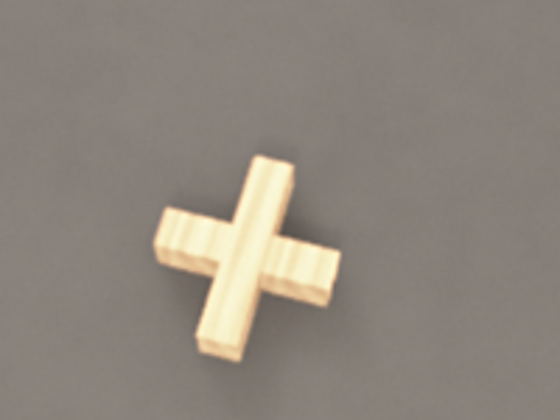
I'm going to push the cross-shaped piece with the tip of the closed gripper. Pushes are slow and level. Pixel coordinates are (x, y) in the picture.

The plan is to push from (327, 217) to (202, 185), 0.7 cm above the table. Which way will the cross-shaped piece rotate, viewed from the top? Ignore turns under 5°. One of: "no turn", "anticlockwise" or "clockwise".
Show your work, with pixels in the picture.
In the picture, it goes mostly left.
The center of mass is at (247, 257).
The push's line passes above the center of mass.
Pushing left, above the center of mass, turns it counterclockwise.
Answer: anticlockwise
